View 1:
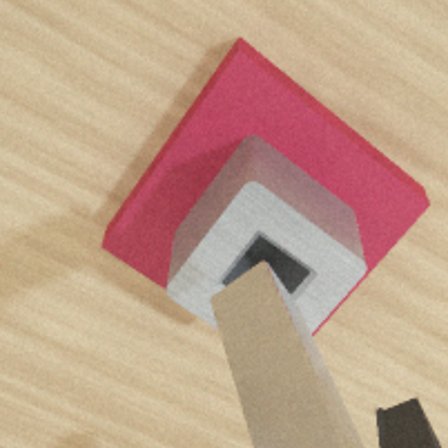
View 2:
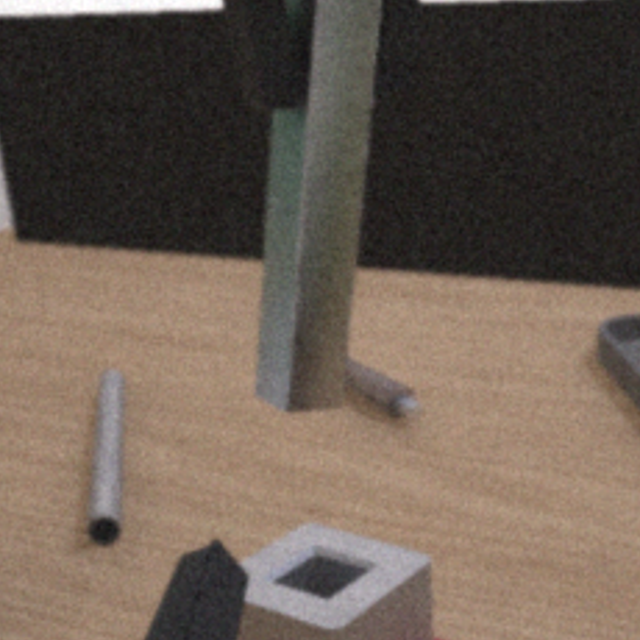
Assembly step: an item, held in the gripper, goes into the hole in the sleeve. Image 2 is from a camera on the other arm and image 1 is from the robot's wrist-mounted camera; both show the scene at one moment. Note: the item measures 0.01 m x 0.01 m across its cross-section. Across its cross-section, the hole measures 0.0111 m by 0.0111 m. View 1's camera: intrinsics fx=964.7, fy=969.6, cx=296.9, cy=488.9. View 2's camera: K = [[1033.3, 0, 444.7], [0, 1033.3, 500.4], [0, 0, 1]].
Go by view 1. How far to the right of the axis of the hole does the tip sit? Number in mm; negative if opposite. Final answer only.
-2
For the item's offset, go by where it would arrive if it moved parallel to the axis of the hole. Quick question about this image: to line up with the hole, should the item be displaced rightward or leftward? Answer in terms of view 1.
It should be displaced rightward.
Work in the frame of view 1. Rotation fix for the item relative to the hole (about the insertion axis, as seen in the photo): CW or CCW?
CCW
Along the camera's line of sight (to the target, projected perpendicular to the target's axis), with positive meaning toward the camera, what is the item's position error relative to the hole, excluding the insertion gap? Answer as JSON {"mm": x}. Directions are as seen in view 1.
{"mm": 8}
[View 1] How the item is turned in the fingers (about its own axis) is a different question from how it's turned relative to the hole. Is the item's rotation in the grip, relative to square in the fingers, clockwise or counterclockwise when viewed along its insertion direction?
Counterclockwise
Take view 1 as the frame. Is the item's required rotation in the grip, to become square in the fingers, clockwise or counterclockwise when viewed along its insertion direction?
Clockwise
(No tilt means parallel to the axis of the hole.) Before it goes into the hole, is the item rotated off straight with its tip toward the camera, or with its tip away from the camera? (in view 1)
It's rotated with its tip away from the camera.
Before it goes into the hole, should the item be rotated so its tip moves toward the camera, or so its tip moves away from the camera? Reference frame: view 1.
It should be rotated so its tip moves toward the camera.
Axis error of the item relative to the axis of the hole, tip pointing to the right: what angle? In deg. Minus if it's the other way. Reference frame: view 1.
-9
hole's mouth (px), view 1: [265, 280]
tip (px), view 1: [255, 305]
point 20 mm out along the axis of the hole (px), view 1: [267, 338]
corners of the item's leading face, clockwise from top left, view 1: [207, 299], [264, 259], [301, 311], [246, 348]
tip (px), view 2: [298, 401]
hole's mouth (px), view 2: [320, 571]
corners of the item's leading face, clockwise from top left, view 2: [252, 394], [309, 390], [343, 408], [286, 413]
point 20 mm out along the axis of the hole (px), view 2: [311, 450]
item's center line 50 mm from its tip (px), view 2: [327, 44]
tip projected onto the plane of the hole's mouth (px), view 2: [310, 547]
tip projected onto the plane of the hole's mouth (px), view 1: [254, 233]
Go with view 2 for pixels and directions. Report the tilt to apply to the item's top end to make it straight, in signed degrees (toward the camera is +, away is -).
+3°
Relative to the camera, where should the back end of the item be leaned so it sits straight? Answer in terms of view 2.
Toward the camera
